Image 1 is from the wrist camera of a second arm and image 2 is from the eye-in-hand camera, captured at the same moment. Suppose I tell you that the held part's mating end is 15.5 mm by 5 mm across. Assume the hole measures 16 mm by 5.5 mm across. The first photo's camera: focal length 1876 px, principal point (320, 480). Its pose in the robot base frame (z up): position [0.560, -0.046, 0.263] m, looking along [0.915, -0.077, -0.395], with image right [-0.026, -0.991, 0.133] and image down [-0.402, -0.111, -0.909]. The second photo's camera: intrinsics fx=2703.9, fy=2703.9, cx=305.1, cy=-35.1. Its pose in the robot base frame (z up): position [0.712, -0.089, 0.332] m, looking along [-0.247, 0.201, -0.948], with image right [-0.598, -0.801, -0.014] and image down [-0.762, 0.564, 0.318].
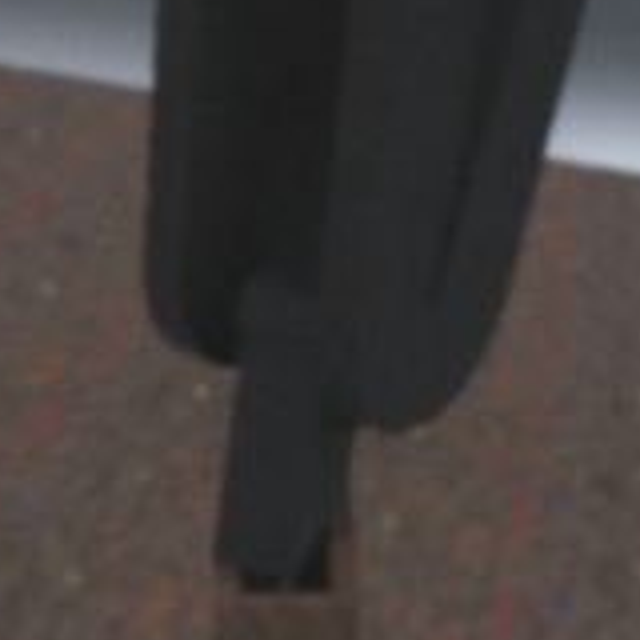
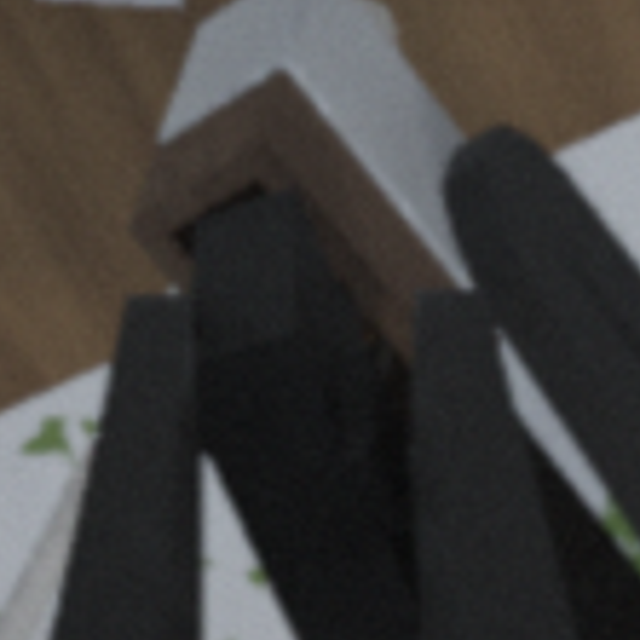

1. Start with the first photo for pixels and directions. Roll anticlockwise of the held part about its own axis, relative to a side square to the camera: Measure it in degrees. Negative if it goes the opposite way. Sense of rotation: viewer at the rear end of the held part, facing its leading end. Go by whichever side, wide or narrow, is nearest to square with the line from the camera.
-10

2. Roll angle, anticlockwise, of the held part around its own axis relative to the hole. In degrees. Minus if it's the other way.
-14

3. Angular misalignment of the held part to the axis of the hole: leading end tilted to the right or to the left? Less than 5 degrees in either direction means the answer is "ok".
left

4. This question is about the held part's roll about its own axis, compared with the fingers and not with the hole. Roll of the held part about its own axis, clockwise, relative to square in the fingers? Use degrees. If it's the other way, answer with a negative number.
-21

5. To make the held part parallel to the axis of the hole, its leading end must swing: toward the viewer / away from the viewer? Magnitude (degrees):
0 degrees
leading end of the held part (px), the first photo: (282, 524)
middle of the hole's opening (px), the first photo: (285, 534)
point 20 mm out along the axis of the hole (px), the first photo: (284, 225)
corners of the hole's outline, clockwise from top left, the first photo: (242, 482), (326, 481), (333, 593), (239, 594)
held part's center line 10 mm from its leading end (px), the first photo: (305, 375)
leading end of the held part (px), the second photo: (307, 337)
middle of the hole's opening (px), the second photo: (312, 327)
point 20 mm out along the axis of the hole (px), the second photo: (259, 574)
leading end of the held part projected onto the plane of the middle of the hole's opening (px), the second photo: (309, 329)
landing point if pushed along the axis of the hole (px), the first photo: (282, 534)

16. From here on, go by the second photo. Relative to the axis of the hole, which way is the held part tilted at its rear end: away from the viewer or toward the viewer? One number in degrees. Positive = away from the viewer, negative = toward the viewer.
-6

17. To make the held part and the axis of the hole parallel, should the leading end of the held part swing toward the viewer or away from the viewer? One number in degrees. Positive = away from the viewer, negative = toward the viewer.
-6
